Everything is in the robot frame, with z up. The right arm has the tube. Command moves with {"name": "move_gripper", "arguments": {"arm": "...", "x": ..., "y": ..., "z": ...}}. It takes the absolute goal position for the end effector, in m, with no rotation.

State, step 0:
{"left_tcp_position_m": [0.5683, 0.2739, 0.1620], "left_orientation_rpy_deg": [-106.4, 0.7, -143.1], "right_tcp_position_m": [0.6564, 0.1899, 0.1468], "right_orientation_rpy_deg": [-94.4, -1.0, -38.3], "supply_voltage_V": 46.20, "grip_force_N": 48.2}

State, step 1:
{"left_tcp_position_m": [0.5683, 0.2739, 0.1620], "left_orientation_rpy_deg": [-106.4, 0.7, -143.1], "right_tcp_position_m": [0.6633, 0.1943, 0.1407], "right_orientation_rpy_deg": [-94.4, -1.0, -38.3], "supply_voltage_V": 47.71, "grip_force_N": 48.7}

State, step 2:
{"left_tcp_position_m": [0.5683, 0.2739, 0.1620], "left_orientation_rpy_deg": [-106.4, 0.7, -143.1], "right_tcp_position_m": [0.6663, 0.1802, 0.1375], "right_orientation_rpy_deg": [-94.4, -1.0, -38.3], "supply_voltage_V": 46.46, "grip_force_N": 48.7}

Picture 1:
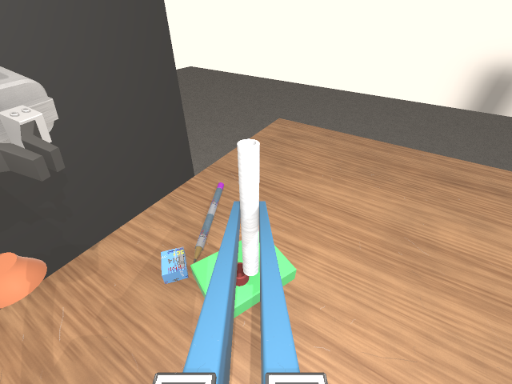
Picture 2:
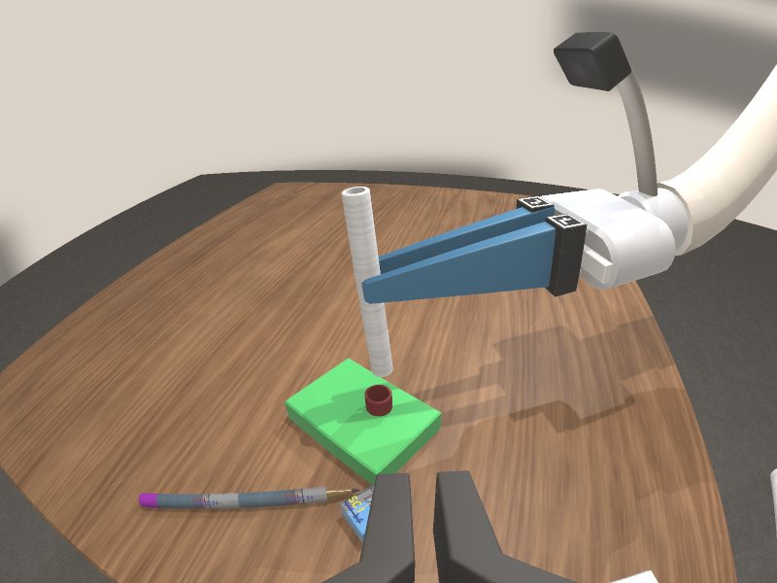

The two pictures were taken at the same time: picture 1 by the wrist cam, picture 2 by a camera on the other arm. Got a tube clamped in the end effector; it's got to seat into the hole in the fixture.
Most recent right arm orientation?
[-94.4, -1.0, -38.3]
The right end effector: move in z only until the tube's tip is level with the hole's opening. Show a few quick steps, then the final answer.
Now at [0.6663, 0.1802, 0.1375]
Move by [0.0000, 0.0000, -0.0097]
x: 0.6663 + 0.0000 = 0.6663
y: 0.1802 + 0.0000 = 0.1802
z: 0.1375 - 0.0097 = 0.1278
So: {"name": "move_gripper", "arguments": {"arm": "right", "x": 0.6663, "y": 0.1802, "z": 0.1278}}
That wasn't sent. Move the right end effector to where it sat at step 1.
{"name": "move_gripper", "arguments": {"arm": "right", "x": 0.6633, "y": 0.1943, "z": 0.1407}}
